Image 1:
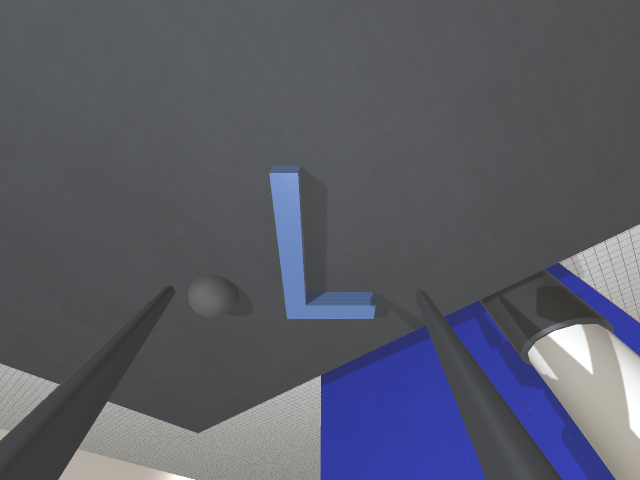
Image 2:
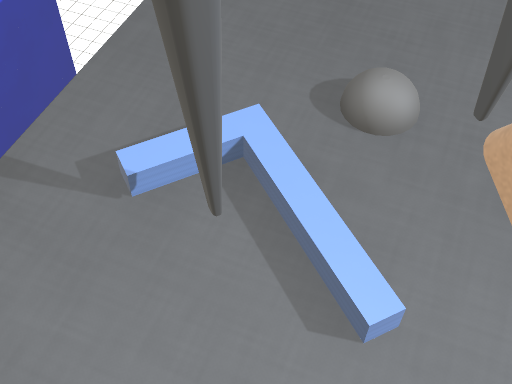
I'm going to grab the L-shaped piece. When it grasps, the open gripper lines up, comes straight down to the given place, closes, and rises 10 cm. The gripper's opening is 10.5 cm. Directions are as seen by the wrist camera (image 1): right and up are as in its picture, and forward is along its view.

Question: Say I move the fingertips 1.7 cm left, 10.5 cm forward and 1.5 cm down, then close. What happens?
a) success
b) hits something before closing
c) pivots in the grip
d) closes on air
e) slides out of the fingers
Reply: d

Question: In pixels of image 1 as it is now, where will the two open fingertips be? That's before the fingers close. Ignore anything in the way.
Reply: [228, 282] and [348, 284]

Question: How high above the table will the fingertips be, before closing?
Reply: 2.4 cm

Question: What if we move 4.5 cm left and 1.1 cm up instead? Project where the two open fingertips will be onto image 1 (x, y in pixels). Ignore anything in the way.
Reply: [70, 265] and [312, 269]

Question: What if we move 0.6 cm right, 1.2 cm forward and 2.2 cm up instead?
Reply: [201, 238] and [418, 242]

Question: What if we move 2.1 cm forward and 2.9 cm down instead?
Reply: [199, 336] and [399, 339]

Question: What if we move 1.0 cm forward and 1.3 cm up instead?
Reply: [186, 258] and [407, 262]

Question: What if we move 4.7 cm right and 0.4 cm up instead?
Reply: [282, 280] and [523, 284]

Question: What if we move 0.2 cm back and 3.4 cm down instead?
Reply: [170, 370] and [418, 374]

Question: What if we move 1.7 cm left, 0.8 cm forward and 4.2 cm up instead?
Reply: [147, 195] and [371, 199]
